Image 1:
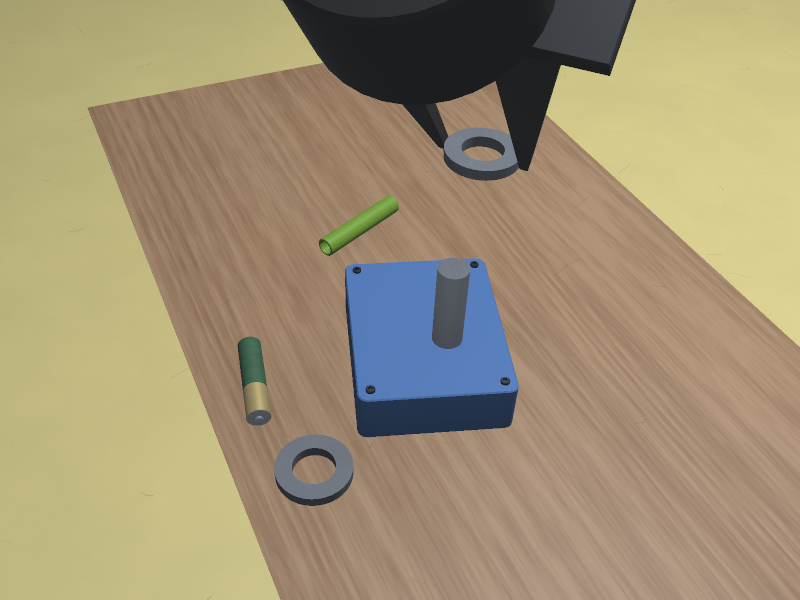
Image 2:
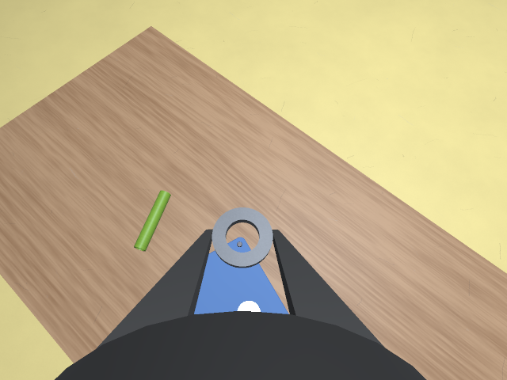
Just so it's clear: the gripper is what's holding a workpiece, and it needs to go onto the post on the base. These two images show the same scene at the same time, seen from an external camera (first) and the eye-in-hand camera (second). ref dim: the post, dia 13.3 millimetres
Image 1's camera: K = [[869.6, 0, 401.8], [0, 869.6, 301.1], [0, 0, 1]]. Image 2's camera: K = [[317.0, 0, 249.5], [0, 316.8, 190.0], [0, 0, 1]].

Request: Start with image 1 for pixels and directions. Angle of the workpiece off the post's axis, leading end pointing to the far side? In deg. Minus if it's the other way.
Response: 0

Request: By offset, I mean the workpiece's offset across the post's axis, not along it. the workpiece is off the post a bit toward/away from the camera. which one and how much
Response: away, 35.2 mm

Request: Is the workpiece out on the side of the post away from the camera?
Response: Yes

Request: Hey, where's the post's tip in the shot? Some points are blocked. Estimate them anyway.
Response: x=453, y=268

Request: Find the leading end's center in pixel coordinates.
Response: x=481, y=158

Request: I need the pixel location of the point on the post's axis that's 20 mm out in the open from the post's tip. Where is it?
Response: x=457, y=229

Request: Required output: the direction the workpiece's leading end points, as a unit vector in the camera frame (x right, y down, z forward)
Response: [-0.03, 0.73, 0.68]

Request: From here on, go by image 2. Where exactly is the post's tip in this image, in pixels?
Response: x=248, y=313

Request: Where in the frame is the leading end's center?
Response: x=242, y=238

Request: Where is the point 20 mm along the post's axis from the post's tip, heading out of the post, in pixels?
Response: x=249, y=310

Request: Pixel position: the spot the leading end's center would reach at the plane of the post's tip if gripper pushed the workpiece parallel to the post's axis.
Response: x=242, y=251

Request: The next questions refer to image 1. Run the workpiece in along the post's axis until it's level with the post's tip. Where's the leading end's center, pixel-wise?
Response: x=475, y=217
